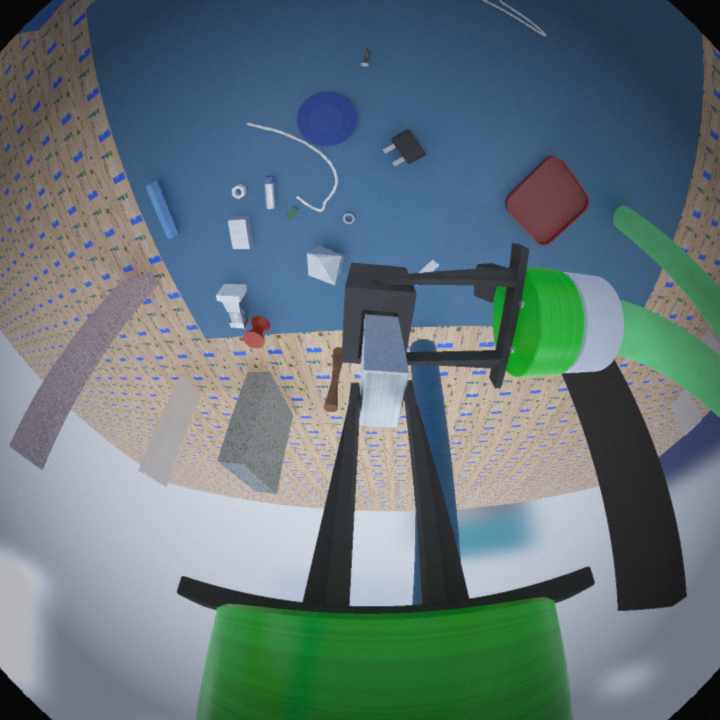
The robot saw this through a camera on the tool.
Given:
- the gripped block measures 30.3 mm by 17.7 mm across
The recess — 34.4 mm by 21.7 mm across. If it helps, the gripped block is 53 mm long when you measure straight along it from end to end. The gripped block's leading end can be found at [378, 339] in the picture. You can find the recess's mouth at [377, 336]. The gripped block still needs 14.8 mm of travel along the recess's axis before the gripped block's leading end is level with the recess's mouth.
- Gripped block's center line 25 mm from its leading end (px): [380, 364]
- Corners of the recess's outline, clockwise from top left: [361, 309], [398, 312], [391, 361], [358, 358]
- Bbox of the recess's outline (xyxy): [358, 309, 398, 361]
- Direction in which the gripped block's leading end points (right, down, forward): [0.03, -0.55, 0.84]
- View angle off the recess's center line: 29 deg
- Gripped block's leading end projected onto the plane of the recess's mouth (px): [378, 327]
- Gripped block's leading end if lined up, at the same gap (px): [377, 349]

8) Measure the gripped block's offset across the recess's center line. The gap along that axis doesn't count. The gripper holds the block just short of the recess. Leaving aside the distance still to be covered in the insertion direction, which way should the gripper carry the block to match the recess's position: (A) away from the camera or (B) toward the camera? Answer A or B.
A

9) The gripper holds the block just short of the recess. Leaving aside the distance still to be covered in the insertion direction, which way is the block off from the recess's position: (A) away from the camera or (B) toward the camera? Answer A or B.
B

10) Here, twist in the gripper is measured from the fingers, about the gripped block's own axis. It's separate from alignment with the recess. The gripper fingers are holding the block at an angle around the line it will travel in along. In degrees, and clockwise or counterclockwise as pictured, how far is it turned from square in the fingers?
8 degrees, clockwise

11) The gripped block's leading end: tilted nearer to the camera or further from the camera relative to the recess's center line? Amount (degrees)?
0 deg

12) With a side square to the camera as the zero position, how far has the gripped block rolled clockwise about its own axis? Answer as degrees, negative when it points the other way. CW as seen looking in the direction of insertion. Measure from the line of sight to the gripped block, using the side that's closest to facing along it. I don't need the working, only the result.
9

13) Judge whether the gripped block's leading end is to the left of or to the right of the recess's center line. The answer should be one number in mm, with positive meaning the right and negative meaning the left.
1

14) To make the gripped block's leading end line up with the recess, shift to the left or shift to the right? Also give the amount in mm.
1 mm left
